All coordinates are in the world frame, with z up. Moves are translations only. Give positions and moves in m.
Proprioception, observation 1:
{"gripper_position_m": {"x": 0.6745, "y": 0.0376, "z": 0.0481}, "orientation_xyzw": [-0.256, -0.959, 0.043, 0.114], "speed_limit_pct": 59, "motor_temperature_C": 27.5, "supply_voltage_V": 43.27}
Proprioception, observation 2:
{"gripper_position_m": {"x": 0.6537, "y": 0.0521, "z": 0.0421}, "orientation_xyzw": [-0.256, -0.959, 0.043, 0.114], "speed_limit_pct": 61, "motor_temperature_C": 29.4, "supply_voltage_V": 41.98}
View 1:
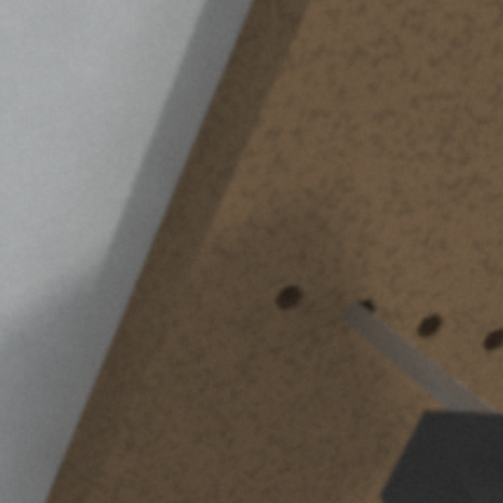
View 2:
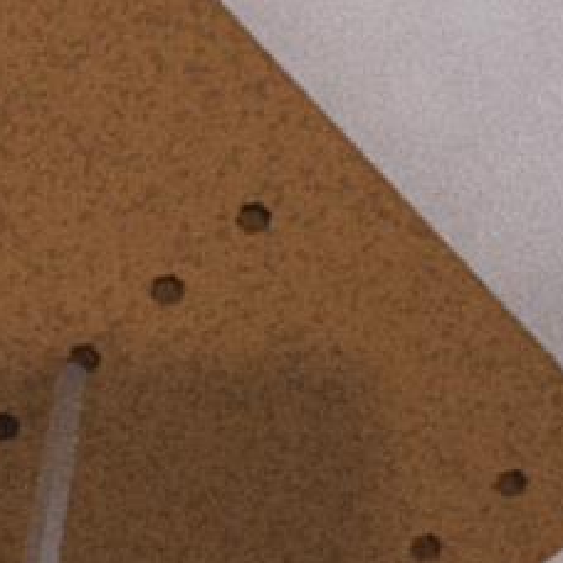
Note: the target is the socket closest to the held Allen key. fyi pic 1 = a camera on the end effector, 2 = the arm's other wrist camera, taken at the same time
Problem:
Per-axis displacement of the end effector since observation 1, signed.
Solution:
{"x": -0.0208, "y": 0.0145, "z": -0.0060}
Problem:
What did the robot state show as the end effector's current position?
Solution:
{"x": 0.6537, "y": 0.0521, "z": 0.0421}
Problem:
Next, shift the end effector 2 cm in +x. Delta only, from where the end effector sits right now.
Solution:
{"x": 0.0200, "y": 0.0000, "z": 0.0000}
